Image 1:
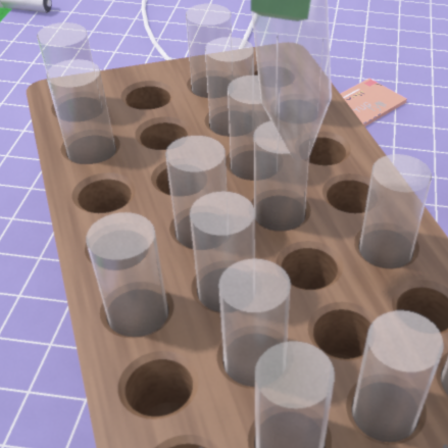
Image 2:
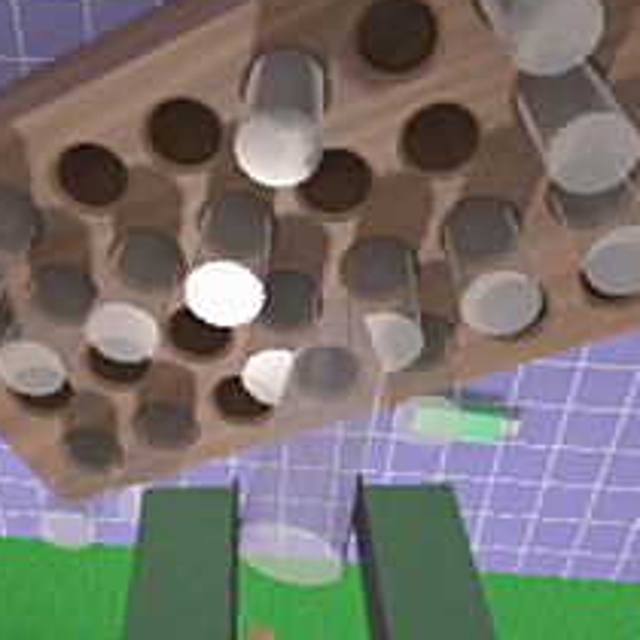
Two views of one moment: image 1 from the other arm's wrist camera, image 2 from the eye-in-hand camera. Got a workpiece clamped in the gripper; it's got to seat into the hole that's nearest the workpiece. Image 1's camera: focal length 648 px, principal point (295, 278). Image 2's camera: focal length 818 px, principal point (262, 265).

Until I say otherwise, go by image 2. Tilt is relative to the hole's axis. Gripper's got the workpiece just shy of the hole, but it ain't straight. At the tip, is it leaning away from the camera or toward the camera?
Toward
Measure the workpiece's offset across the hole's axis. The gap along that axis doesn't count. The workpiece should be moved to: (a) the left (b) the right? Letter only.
a
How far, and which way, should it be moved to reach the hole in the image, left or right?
2.9 mm left
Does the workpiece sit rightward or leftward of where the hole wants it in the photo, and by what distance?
Rightward, 2.9 mm
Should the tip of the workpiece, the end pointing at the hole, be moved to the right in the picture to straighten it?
No
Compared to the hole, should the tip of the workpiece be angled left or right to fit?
Left.
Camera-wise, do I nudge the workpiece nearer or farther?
nearer
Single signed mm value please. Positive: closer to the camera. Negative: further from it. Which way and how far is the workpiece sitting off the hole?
-4.3
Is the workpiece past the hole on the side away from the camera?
Yes
